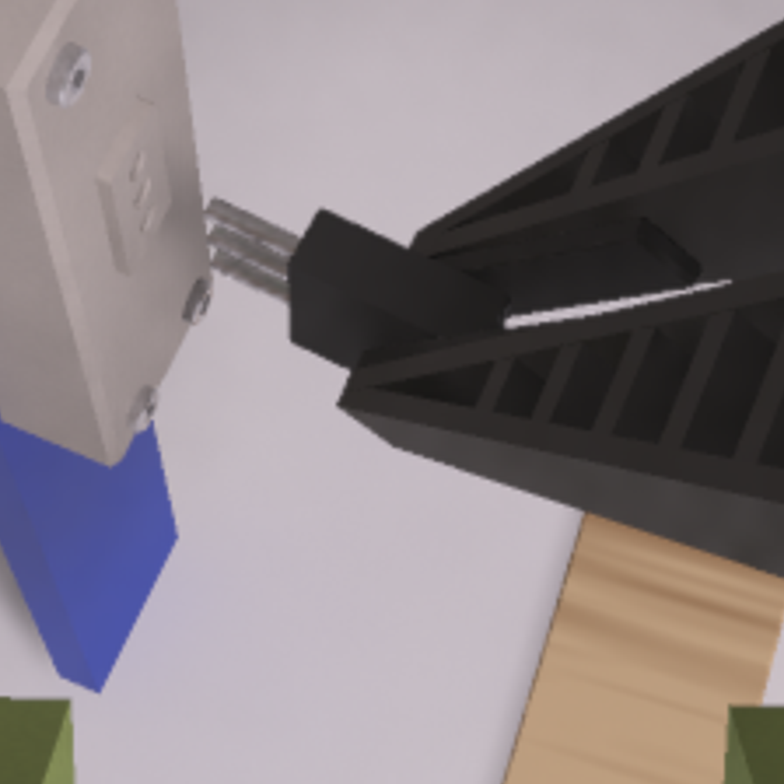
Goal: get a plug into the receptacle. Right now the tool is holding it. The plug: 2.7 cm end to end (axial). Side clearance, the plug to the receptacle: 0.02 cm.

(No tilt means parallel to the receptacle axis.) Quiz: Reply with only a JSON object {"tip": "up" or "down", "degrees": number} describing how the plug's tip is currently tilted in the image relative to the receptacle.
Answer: {"tip": "up", "degrees": 3}
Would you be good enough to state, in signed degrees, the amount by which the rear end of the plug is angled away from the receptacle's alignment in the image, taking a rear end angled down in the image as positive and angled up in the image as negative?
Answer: +3°
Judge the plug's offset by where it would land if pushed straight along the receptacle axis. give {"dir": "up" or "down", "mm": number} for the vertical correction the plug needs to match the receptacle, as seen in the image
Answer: {"dir": "up", "mm": 0.9}
